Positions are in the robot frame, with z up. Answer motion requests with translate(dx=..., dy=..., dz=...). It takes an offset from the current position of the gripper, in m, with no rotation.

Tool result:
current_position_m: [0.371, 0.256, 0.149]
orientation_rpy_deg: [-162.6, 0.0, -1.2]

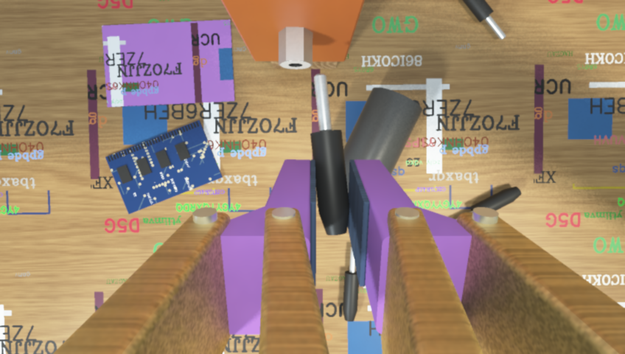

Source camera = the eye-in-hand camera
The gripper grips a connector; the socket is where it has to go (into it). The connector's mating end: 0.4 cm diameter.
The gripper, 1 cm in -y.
translate(dx=0.000, dy=-0.010, dz=0.000)
